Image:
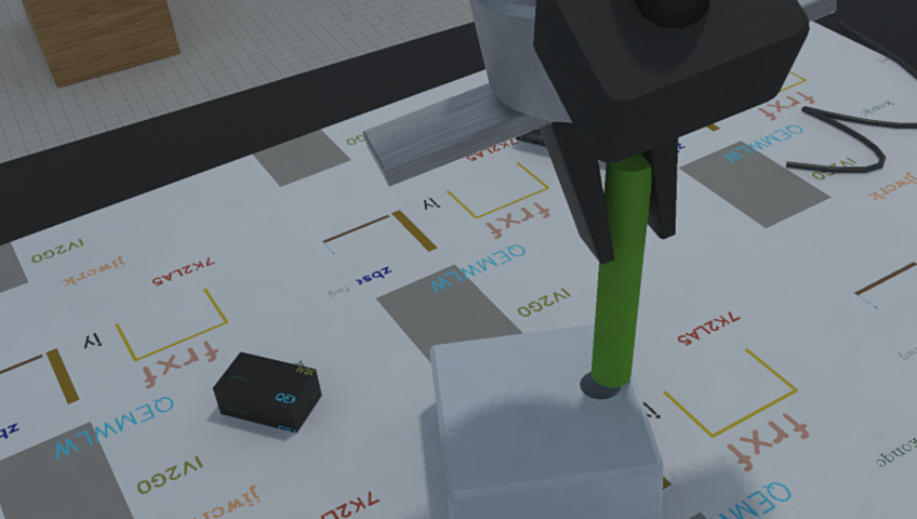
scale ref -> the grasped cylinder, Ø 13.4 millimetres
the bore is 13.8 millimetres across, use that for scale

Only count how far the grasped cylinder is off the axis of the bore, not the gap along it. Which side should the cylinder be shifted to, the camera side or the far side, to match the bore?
The camera side, 3 mm.

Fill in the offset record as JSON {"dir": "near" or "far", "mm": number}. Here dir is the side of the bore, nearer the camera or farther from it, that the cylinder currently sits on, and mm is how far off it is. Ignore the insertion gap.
{"dir": "far", "mm": 3}

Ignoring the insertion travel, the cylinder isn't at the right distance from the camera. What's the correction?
Bring it closer to the camera.

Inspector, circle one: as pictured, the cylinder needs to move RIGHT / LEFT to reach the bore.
Left

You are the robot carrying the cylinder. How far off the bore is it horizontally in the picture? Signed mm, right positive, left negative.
+4 mm

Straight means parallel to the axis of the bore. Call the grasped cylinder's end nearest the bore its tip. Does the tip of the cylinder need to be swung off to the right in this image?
Yes.

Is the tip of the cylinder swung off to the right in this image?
No.
